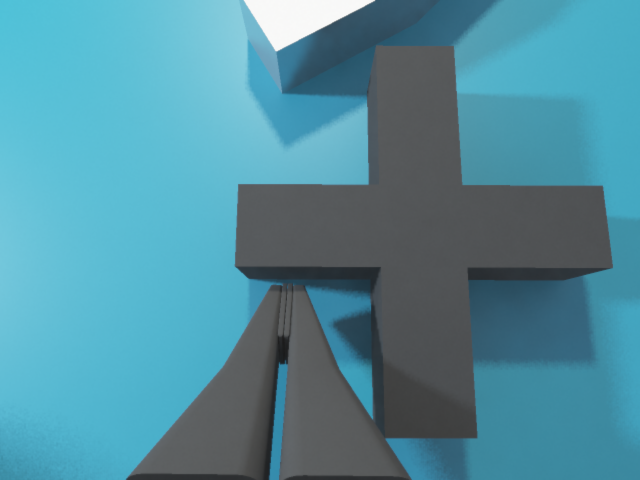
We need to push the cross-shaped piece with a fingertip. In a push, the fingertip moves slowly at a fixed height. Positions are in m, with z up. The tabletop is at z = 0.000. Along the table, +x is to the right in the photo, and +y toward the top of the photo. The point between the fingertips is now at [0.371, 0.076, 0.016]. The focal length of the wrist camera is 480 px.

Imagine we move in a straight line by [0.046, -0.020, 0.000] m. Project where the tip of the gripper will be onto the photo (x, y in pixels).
[427, 359]

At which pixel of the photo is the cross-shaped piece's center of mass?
[412, 235]

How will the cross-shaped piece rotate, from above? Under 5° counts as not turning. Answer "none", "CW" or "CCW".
CCW

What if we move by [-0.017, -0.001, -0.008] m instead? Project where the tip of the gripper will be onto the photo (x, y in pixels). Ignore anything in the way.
[242, 301]
